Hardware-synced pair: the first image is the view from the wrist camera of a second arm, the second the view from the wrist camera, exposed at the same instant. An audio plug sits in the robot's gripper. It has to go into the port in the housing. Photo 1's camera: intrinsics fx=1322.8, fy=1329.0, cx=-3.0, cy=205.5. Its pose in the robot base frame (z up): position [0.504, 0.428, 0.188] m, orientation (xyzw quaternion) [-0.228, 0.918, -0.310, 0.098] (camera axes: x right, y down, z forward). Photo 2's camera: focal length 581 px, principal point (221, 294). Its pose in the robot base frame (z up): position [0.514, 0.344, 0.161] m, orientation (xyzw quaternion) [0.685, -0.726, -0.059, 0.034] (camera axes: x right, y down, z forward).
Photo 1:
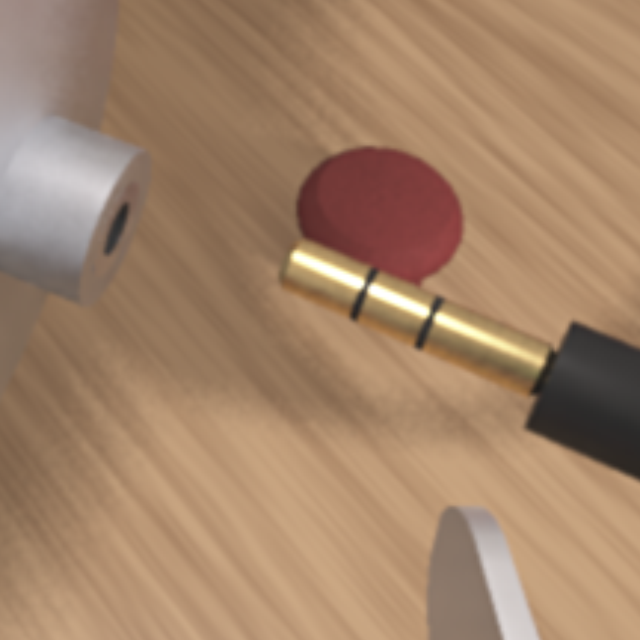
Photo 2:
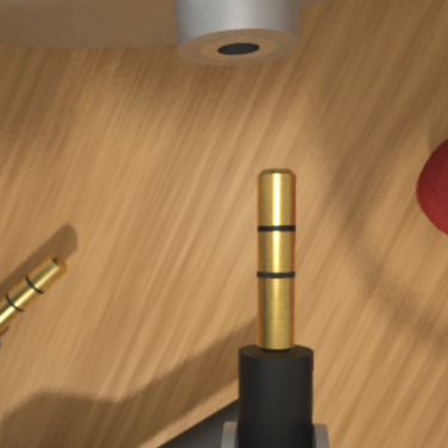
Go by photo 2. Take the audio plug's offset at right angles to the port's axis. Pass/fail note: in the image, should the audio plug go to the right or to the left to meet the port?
To the left
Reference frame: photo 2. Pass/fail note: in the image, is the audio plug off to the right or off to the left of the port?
Off to the right
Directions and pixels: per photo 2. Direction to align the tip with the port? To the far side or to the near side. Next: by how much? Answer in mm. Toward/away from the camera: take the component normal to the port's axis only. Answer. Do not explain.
near side, 0.8 mm
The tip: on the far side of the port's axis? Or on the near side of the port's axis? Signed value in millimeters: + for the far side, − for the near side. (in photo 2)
0.8
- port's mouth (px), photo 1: (116, 229)
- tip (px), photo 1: (286, 260)
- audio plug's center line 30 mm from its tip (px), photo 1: (547, 374)
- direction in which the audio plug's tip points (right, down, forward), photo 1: [-0.85, -0.39, 0.36]
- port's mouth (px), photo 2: (238, 48)
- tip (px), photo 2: (276, 169)
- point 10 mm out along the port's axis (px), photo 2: (241, 114)
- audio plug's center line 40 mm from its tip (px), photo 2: (275, 407)
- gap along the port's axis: 19.1 mm
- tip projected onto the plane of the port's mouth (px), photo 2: (271, 47)
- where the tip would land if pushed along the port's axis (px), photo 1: (135, 201)
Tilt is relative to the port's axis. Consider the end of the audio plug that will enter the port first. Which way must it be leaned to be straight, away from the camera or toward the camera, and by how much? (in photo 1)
Toward the camera, 2°
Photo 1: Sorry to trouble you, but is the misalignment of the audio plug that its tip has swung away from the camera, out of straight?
Yes
